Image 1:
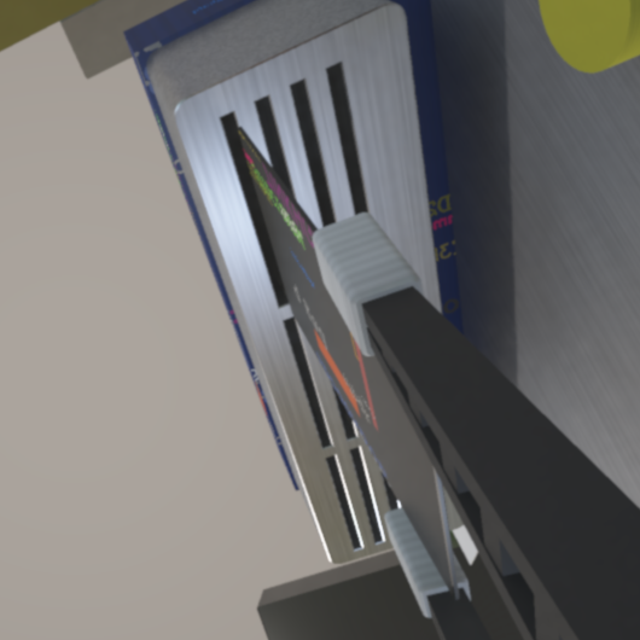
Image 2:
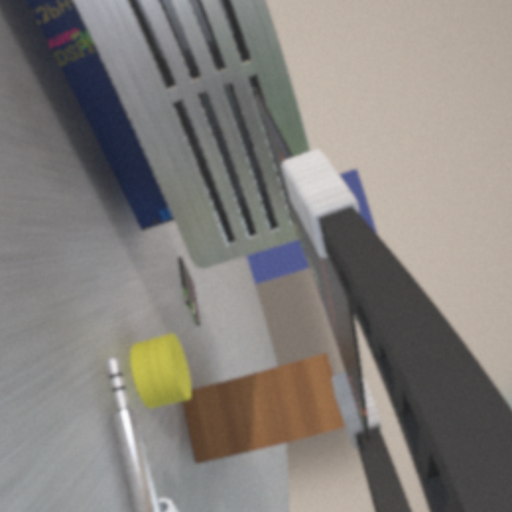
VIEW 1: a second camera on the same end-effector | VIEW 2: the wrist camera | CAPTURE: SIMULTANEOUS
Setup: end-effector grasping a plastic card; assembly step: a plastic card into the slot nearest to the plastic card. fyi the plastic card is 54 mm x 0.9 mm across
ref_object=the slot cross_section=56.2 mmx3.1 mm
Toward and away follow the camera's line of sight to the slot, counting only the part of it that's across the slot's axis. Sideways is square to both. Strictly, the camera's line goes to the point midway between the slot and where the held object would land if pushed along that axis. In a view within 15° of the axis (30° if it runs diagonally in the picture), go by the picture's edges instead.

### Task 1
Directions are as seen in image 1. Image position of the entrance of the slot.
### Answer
[258, 219]

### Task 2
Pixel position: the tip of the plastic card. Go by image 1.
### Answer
[269, 228]

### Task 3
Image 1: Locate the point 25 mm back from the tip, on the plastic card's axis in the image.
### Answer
[303, 283]

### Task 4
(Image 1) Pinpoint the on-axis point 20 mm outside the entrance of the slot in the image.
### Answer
[283, 260]

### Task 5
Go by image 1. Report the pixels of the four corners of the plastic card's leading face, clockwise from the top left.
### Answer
[238, 133], [242, 131], [294, 308], [290, 309]

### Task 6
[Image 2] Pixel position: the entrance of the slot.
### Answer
[276, 154]

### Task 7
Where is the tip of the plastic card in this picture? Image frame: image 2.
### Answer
[278, 163]

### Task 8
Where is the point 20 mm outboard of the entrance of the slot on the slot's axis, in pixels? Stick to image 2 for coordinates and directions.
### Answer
[291, 185]

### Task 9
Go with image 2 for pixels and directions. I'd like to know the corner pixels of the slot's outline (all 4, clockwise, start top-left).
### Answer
[247, 77], [256, 74], [300, 221], [292, 224]

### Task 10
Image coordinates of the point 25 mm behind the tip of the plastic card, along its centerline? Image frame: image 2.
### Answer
[296, 204]

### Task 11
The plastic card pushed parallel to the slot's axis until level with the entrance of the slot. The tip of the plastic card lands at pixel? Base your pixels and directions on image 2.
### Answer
[274, 155]

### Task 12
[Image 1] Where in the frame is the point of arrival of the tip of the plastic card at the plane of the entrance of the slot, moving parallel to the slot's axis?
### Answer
[262, 218]
